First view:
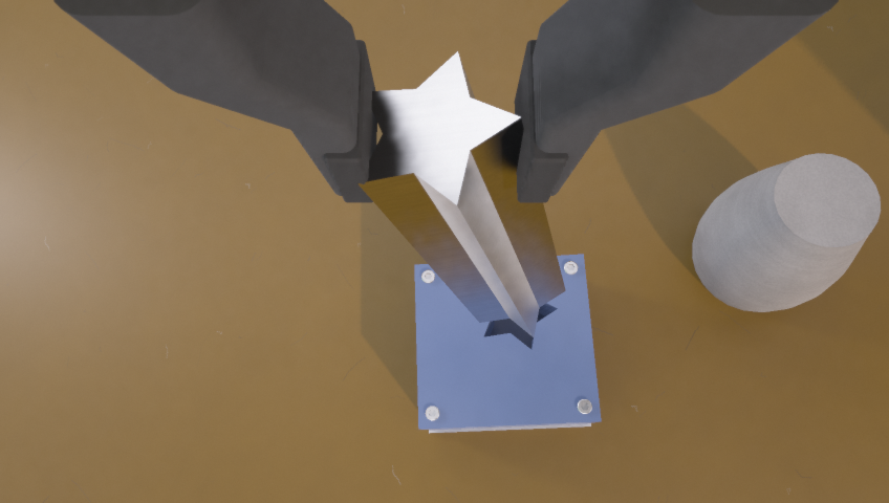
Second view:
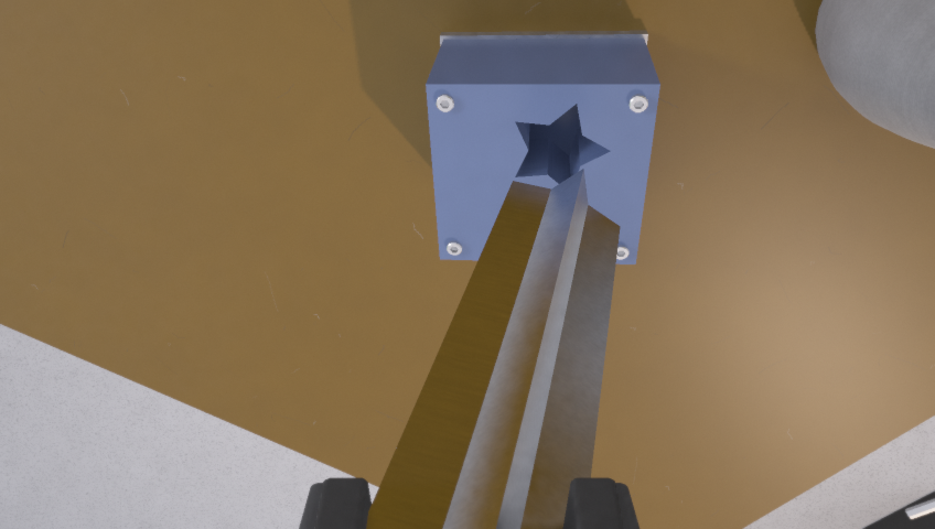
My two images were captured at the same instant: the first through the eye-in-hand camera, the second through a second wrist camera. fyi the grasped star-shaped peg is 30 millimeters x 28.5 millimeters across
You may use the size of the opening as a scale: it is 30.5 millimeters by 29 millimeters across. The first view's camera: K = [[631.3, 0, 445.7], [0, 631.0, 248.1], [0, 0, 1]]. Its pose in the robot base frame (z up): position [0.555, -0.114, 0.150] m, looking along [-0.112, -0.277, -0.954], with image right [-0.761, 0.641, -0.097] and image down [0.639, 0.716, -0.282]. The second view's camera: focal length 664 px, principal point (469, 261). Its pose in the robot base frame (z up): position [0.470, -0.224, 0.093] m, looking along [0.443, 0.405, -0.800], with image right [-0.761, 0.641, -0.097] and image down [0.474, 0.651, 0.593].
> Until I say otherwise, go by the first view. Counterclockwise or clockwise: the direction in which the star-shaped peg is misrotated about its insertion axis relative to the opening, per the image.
clockwise
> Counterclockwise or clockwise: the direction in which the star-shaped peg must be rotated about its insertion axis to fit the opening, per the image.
counterclockwise
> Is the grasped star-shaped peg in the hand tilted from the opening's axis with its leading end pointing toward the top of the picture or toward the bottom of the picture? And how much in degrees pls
3 degrees down
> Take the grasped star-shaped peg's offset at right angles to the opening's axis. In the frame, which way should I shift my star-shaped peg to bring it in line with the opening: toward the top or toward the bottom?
top
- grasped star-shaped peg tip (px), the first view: (517, 293)
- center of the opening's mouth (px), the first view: (515, 310)
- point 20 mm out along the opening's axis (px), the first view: (516, 300)
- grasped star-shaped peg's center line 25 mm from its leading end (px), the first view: (505, 271)
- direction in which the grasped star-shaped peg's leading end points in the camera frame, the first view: [0.24, 0.33, 0.91]
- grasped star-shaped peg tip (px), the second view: (559, 218)
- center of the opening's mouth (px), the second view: (557, 150)
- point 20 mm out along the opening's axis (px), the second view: (558, 183)
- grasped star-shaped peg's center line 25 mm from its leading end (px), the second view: (544, 270)
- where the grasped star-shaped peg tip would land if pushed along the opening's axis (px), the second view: (557, 154)
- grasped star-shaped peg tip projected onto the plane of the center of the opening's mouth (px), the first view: (516, 313)
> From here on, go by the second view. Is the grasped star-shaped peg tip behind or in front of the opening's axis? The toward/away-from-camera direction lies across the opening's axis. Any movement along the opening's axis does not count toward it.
behind
